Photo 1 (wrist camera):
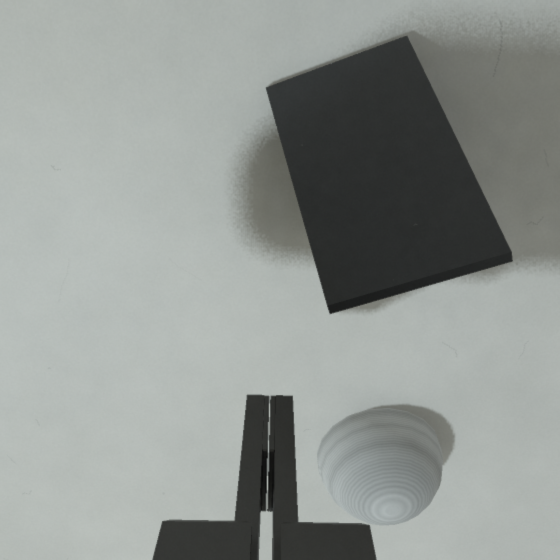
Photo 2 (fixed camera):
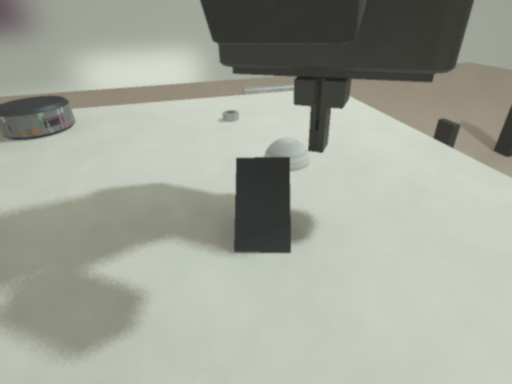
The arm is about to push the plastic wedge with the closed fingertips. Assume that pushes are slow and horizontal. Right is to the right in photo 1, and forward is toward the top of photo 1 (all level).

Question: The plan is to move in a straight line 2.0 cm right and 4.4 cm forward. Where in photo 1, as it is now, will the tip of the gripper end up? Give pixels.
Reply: [371, 250]

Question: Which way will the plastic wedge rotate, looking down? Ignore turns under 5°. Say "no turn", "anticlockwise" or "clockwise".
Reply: clockwise
